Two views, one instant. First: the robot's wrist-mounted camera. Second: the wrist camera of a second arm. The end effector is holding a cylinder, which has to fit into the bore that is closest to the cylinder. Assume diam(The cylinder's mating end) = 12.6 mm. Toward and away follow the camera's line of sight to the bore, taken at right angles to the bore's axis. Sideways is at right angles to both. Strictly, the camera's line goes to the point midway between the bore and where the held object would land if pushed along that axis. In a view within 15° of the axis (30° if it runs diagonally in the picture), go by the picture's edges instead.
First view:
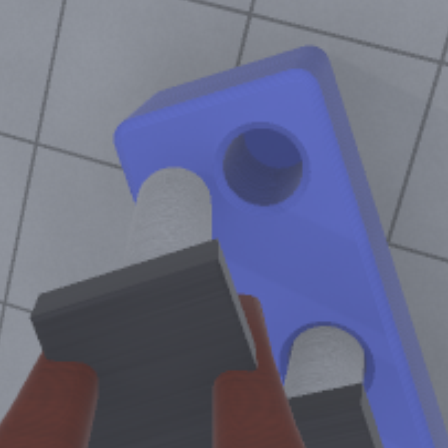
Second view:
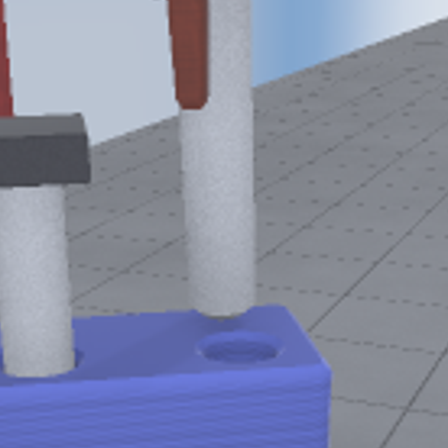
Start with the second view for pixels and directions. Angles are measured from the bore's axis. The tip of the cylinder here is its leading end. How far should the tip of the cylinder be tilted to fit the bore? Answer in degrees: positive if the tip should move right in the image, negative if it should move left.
-1.7°
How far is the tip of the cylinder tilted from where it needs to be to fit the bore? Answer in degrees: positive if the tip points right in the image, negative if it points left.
+1.7°
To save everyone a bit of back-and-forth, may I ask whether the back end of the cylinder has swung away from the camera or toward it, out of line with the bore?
Toward
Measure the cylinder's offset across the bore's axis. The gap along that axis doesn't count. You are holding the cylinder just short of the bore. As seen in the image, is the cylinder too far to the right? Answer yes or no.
No
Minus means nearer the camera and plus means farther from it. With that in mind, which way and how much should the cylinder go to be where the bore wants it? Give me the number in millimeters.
-15.3 mm
